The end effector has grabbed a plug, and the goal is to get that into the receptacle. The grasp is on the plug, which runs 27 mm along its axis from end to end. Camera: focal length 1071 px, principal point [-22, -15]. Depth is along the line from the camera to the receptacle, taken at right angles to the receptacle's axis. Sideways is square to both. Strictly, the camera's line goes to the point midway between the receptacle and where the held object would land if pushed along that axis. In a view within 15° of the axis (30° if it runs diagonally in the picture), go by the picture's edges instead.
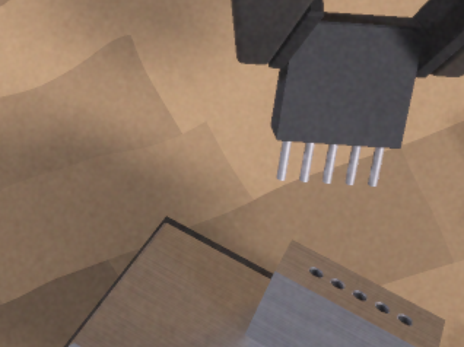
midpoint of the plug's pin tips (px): [326, 181]
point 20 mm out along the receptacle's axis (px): [415, 190]
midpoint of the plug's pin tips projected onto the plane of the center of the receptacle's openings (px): [296, 244]
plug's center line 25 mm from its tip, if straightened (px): [393, 42]

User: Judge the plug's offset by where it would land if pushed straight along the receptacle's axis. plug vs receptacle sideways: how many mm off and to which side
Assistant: 12 mm, left

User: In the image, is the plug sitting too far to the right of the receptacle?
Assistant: No

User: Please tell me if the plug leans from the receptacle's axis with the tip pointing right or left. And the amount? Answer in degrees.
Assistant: right, 13°

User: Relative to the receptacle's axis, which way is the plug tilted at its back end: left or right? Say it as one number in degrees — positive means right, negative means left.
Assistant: -13

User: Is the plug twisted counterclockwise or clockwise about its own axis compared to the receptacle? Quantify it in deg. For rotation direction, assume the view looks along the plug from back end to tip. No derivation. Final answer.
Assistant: counterclockwise, 26°

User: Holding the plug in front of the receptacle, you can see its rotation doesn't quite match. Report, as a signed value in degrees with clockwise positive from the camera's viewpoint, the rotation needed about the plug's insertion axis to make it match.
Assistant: +26 degrees

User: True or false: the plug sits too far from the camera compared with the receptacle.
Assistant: True

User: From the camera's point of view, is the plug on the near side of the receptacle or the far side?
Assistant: The far side.
